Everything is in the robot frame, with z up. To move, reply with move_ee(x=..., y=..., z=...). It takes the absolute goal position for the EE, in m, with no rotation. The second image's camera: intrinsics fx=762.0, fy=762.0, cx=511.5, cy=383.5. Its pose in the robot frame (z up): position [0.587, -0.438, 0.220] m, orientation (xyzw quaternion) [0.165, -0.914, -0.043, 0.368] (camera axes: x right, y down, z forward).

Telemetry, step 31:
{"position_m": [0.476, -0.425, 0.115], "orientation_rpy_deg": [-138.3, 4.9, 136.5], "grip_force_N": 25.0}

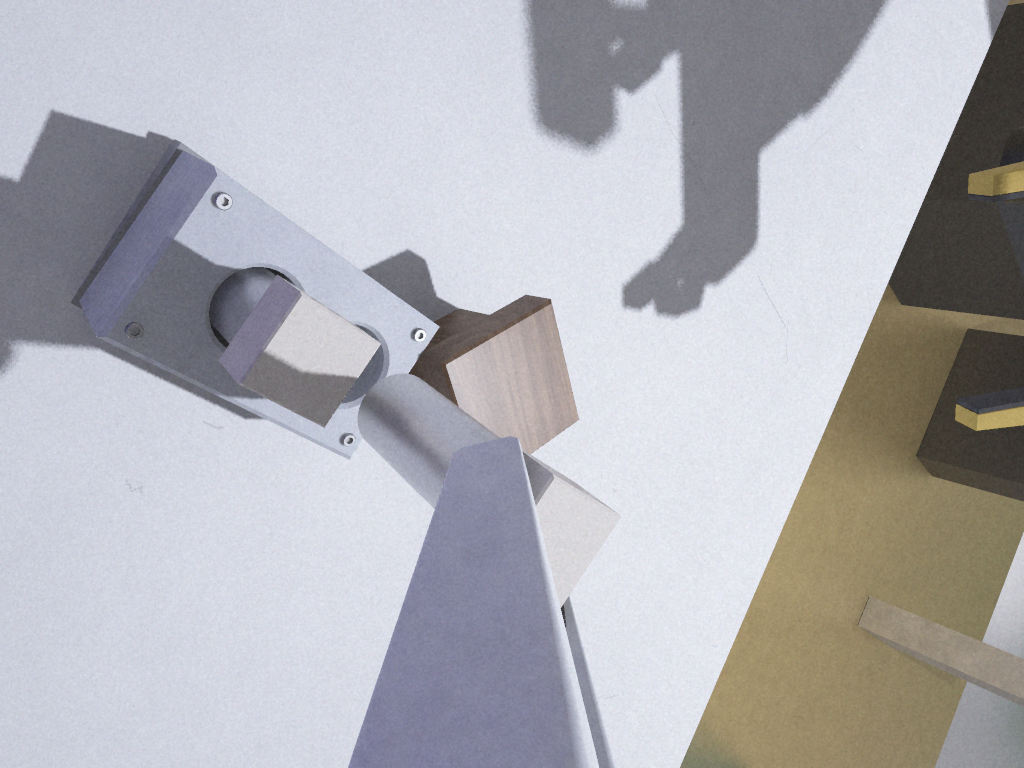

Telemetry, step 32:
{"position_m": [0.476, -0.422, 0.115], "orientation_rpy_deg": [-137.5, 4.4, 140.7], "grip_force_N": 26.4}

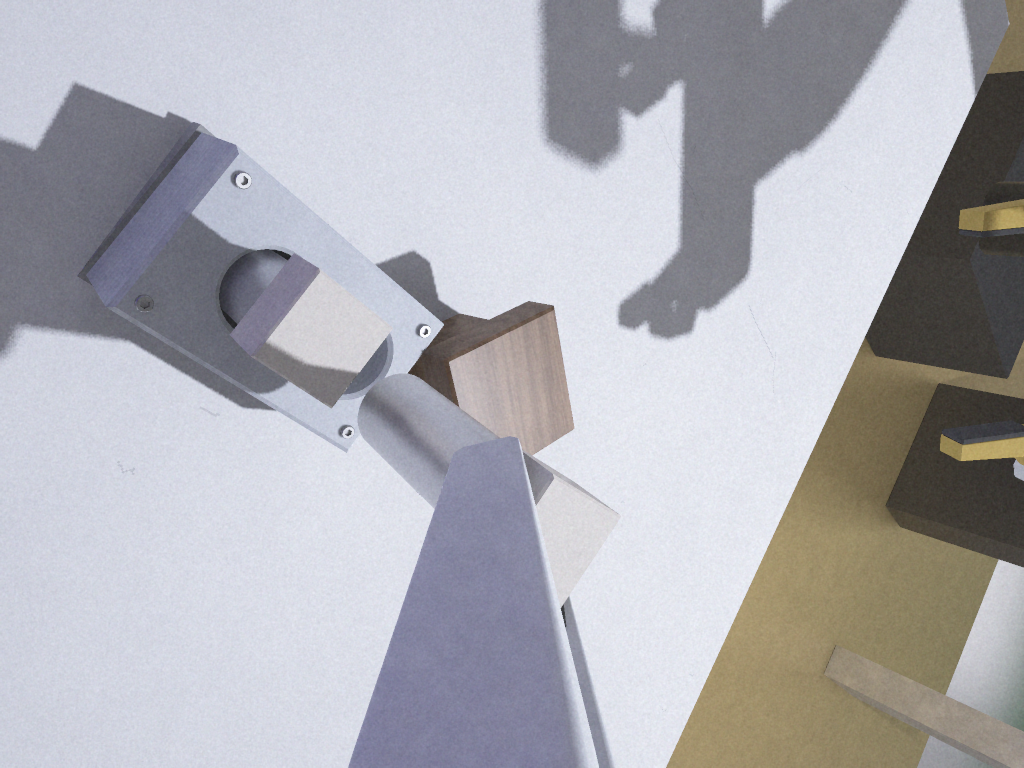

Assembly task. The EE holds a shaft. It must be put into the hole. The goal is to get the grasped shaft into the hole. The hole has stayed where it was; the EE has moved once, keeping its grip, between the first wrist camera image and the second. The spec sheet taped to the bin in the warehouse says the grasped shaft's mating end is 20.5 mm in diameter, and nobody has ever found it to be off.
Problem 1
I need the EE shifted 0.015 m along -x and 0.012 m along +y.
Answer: move_ee(x=0.461, y=-0.410, z=0.115)
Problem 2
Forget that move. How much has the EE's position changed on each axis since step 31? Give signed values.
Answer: [0.000, 0.003, 0.000]
